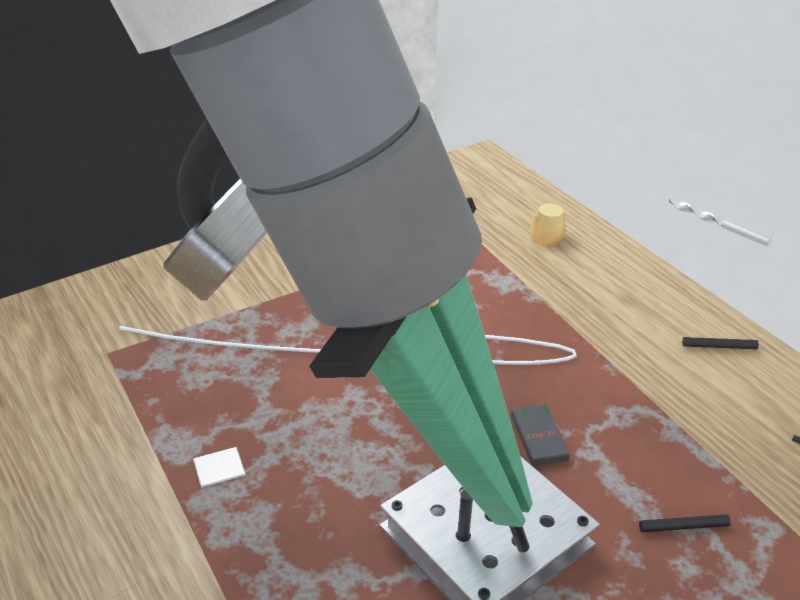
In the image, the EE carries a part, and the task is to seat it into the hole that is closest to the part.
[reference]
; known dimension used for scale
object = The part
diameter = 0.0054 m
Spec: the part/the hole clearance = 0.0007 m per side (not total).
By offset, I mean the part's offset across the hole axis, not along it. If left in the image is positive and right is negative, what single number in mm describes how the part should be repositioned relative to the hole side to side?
+2.3 mm

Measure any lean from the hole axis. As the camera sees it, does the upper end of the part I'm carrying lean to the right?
No

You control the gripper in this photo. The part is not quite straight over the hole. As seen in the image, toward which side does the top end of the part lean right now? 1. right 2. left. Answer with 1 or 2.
2

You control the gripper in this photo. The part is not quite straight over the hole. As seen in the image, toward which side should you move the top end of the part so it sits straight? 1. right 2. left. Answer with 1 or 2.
1

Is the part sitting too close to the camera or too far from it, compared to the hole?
Too close
